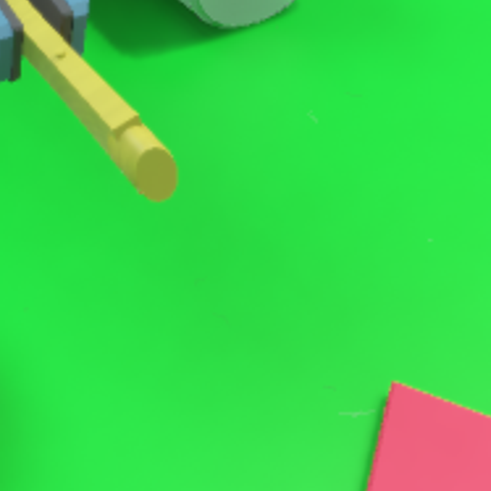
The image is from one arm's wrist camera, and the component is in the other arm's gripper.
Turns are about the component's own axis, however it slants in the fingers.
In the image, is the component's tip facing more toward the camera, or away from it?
toward

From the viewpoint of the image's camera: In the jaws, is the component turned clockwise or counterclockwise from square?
counterclockwise
